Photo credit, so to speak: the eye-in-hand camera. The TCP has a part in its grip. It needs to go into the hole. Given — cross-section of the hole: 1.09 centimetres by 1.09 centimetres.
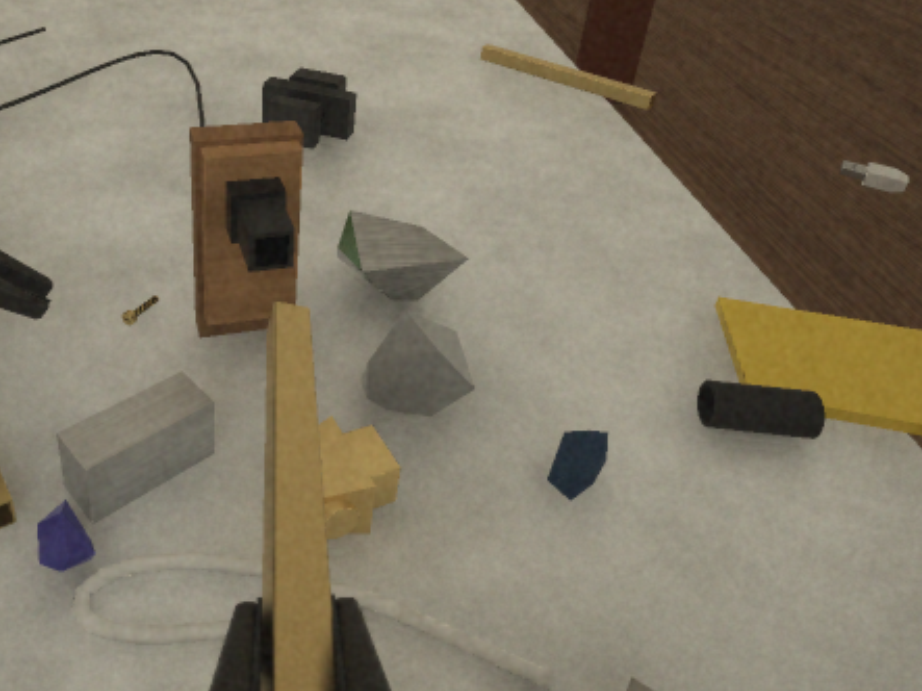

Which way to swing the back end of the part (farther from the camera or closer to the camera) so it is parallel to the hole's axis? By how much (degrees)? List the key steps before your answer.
Tip at (288, 320)
50 mm back along its center line: (291, 439)
If it were straight, that would be at (340, 457)
The difference has a component of 29.9 px closer to the camera
At about 3.07 px/mm, that's 29.9 / 3.07 = 9.7 mm
Its back end leans asin(9.7 / 50) = 11° that way, so its tip points farther from the camera
So: 11° farther
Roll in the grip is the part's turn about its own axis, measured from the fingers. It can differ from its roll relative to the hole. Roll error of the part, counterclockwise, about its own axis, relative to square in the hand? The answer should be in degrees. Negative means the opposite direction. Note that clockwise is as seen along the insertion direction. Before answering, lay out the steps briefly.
Across its tip, its midline runs from (270, 316) to (306, 323)
Square in the fingers, that would run from (269, 320) to (306, 319)
So it's rolled about 15° clockwise
So: -15
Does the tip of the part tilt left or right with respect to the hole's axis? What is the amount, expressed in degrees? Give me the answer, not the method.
10° right
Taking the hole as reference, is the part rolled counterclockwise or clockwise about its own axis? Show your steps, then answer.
Across its tip, its midline runs from (270, 316) to (306, 323)
Matched to the hole, that would run from (269, 320) to (306, 320)
So it's rolled about 12° clockwise
So: Clockwise
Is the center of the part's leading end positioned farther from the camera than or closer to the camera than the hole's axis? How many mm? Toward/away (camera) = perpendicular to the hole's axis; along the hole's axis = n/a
5.1 mm closer
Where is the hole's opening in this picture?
(271, 251)
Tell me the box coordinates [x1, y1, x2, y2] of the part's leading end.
[266, 300, 310, 338]
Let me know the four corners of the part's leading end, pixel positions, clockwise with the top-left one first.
(274, 300), (310, 307), (301, 338), (266, 332)
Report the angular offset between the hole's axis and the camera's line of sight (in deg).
36
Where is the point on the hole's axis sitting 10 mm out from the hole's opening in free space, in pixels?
(279, 269)
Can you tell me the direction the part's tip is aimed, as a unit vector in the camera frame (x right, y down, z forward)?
[-0.04, -0.39, 0.92]
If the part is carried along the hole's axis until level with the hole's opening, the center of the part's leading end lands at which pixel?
(258, 242)
